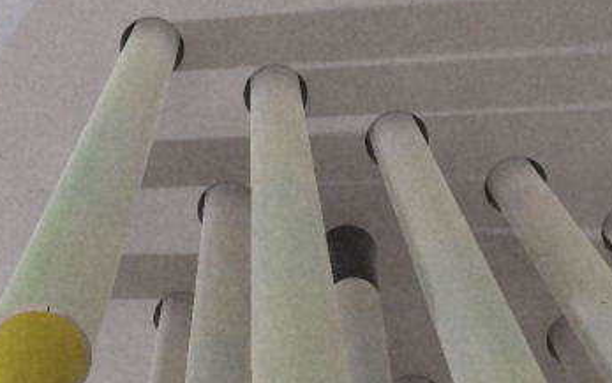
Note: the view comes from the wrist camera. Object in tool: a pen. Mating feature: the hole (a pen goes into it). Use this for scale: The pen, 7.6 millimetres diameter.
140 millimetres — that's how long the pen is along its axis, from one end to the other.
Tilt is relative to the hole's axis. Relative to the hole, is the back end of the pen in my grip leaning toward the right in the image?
No

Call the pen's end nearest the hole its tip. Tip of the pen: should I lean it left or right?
Left.

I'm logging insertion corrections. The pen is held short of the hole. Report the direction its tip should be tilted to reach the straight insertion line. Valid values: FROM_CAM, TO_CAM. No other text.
FROM_CAM

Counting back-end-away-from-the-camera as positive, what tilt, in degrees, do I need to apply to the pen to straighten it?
-3.9 degrees

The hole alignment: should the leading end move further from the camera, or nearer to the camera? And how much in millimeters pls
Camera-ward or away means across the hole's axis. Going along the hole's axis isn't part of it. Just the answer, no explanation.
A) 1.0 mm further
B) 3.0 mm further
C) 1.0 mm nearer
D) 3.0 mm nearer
A

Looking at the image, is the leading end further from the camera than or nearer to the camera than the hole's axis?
nearer
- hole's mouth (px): (346, 253)
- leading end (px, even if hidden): (348, 255)
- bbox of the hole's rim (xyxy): [315, 225, 377, 282]
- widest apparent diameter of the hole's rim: 62 px
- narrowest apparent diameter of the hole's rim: 57 px
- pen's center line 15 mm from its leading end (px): (353, 305)
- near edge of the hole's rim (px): (340, 225)
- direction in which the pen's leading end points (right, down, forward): [0.05, -0.34, 0.94]
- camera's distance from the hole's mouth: 18.0 cm
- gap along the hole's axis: 3.3 mm
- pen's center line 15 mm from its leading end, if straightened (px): (357, 297)
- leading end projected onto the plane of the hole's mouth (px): (346, 247)
